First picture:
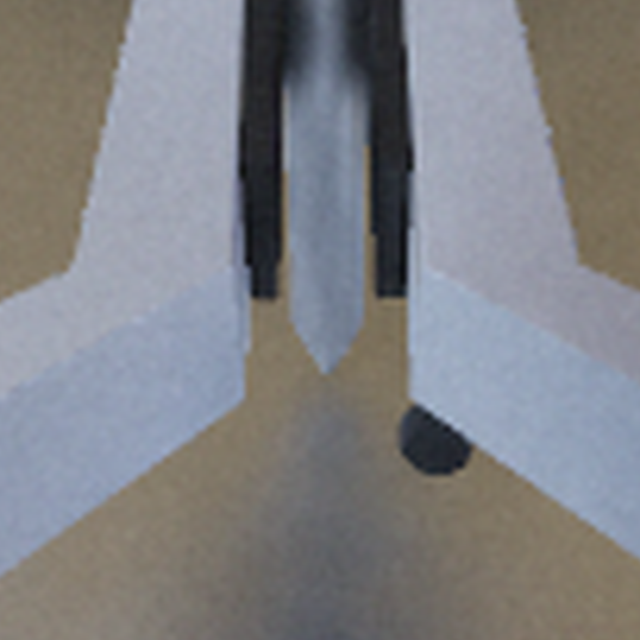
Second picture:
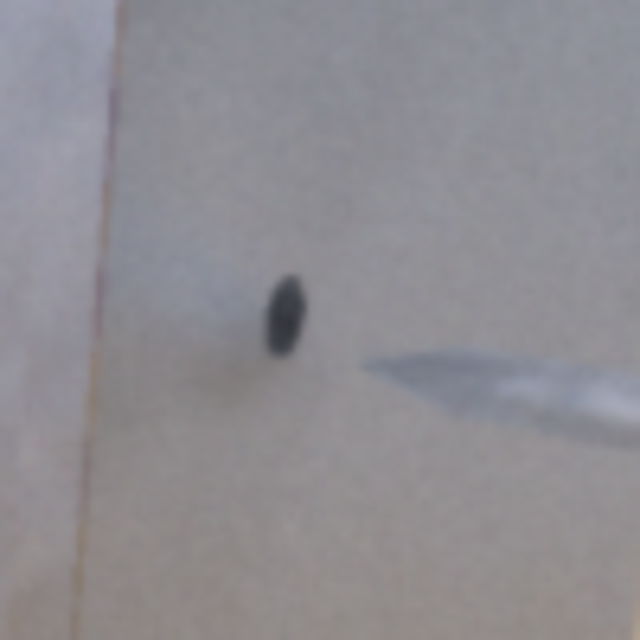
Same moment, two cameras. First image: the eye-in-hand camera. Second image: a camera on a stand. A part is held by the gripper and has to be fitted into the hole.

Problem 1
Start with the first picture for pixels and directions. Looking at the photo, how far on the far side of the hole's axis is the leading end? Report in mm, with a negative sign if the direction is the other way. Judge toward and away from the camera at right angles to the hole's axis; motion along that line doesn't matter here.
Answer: 4
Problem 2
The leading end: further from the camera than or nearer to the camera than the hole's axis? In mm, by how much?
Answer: 4 mm further
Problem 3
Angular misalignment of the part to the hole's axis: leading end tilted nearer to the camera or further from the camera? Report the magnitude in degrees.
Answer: 1° nearer
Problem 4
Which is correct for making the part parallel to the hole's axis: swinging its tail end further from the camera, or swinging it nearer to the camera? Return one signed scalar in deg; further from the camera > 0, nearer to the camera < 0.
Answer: -1
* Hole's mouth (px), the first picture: [436, 437]
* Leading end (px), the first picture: [328, 370]
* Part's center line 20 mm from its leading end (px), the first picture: [326, 220]
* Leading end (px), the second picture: [362, 364]
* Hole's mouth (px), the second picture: [285, 317]
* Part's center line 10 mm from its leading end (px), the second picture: [491, 387]
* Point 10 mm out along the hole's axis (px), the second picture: [416, 337]
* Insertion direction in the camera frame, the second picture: [-0.83, -0.19, 0.53]
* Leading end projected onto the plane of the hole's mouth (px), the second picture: [338, 360]
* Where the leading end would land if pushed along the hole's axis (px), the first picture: [328, 382]
